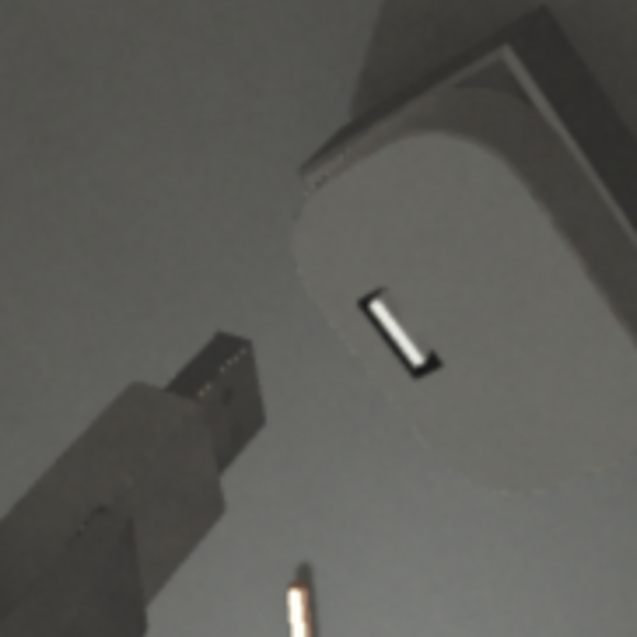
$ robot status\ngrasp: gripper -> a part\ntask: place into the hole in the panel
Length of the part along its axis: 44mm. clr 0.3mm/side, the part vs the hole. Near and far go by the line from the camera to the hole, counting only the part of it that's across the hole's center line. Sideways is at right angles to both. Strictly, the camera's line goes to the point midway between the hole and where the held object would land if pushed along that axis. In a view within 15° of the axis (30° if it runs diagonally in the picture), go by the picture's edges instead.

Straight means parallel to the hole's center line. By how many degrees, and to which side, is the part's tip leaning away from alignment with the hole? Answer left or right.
3.5 degrees, right
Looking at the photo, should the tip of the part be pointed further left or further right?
It should be pointed further left.
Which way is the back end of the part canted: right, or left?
It's canted left.
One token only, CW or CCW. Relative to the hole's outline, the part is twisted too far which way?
CW
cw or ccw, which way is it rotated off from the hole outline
cw
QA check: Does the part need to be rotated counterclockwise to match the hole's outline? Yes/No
Yes
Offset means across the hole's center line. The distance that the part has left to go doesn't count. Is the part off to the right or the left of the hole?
It's off to the left.
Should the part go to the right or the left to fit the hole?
It should go to the right.
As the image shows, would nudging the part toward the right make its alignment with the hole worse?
No
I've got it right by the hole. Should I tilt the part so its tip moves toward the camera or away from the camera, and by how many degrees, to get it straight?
Tip away from the camera, 9.5°
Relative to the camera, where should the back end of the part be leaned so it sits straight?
Toward the camera
